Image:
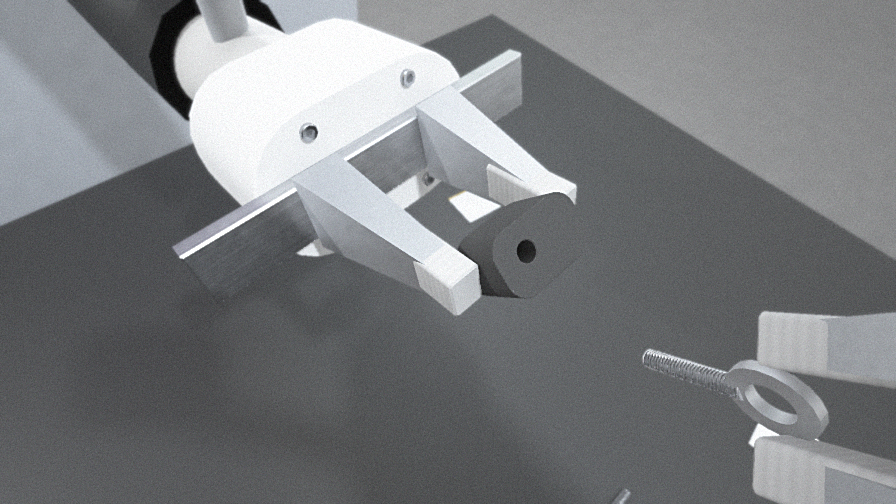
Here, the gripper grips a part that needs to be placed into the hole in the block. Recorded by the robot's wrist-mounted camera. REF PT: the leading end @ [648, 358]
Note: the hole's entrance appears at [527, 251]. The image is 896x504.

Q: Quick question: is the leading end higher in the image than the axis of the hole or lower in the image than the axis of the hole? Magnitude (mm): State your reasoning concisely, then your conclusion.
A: Leading end at [648, 358], hole at [527, 251]
Gap along the axis ≈ 12.7 mm
Pushed straight in, it lands at [604, 349]
Its miss has a component of 91.9 px toward the bottom of the picture
Scale that way ≈ 4.51 px/mm
Offset = 91.9 / 4.51 = 20.4 mm
So: 20.4 mm lower
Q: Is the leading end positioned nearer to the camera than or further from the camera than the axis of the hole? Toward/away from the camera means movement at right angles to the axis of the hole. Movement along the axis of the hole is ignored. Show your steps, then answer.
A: Leading end at [648, 358], hole at [527, 251]
Gap along the axis ≈ 12.7 mm
Pushed straight in, it lands at [604, 349]
Its miss has a component of 82.1 px further from the camera
Scale that way ≈ 3.55 px/mm
Offset = 82.1 / 3.55 = 23.1 mm
So: Further
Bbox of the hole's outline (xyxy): [517, 240, 536, 263]
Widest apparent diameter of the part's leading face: 19 px
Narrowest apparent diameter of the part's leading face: 13 px
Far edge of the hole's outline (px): [536, 252]
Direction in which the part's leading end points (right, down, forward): [-0.43, -0.07, 0.90]
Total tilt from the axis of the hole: 6°
